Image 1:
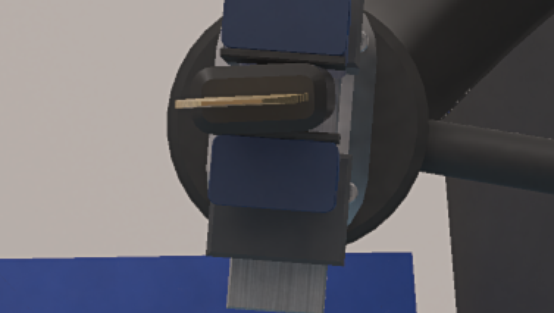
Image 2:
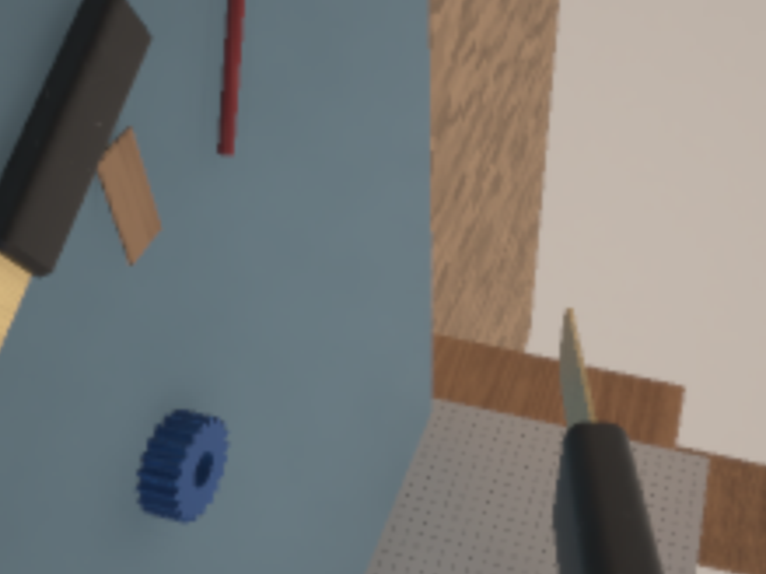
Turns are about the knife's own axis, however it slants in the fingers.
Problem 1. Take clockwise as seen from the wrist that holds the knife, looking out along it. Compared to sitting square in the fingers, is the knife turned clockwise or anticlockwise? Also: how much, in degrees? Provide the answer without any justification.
Clockwise, 7°

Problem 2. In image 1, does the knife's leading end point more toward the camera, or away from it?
Toward

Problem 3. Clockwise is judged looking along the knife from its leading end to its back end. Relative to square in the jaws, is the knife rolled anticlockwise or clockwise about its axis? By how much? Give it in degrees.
Anticlockwise, 7°
